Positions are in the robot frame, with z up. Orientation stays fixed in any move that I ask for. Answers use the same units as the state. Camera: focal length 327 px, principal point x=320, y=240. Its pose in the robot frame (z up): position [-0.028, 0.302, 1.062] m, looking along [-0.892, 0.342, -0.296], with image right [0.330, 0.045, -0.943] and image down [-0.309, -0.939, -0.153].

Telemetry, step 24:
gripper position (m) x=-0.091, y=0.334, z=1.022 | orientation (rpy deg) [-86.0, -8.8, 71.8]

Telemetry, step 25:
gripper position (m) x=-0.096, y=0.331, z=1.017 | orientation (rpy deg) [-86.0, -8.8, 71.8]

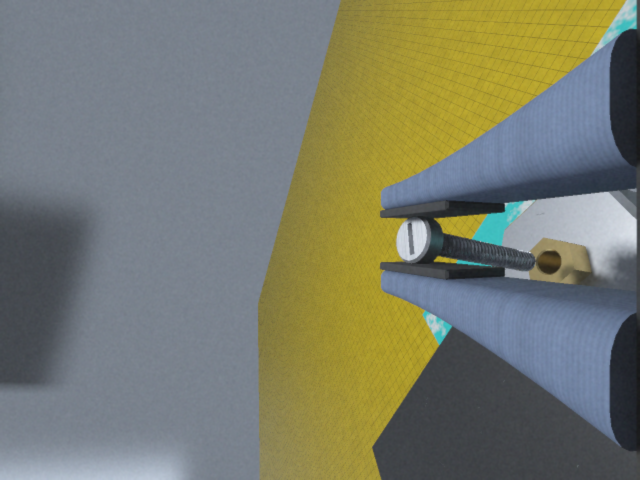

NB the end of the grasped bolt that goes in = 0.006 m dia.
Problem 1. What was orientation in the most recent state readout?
[-86.0, -8.8, 71.8]
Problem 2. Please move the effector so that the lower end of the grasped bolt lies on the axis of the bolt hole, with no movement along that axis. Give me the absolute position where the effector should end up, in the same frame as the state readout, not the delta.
x=-0.100, y=0.334, z=1.017
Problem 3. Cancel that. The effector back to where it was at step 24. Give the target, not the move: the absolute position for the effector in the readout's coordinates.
x=-0.091, y=0.334, z=1.022
